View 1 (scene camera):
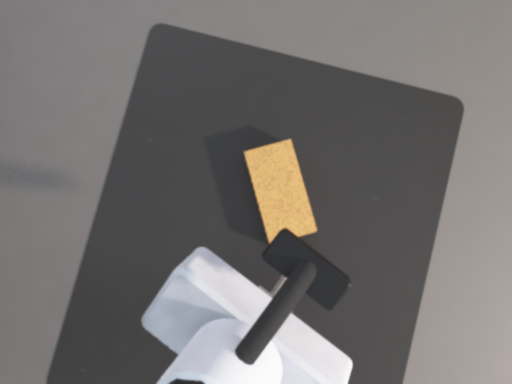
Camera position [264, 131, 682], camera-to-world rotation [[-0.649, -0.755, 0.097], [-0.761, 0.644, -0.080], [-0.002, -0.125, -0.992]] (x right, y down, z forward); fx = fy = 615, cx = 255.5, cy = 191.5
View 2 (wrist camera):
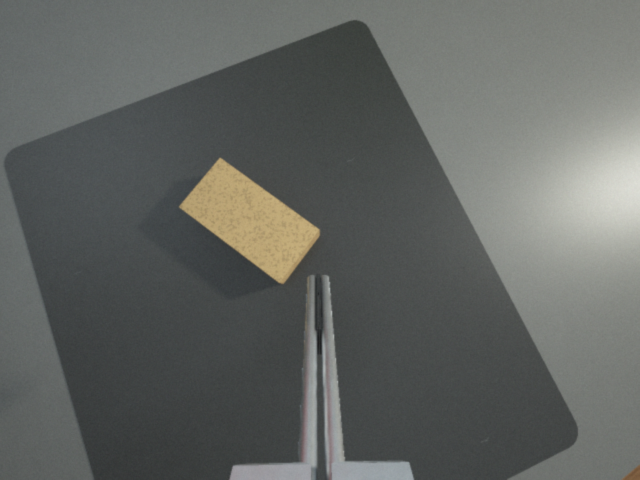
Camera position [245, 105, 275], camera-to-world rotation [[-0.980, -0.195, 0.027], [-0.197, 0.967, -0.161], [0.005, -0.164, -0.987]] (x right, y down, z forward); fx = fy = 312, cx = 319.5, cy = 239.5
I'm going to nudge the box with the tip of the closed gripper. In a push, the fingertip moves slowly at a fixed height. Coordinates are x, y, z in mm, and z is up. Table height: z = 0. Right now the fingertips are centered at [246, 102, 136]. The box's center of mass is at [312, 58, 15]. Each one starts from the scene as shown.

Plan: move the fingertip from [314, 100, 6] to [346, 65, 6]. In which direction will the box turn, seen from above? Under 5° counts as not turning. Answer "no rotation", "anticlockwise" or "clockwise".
clockwise

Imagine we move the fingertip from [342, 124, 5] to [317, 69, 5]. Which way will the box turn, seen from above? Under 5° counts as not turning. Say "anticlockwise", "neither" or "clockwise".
neither

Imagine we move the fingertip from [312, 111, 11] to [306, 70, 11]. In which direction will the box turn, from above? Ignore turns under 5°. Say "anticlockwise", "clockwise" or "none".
anticlockwise

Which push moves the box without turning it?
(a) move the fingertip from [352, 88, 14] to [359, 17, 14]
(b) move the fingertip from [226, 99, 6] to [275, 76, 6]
(b)

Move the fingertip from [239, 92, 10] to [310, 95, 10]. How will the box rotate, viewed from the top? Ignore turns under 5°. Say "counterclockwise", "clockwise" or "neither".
clockwise

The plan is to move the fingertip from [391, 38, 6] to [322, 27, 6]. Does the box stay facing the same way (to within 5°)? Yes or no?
No
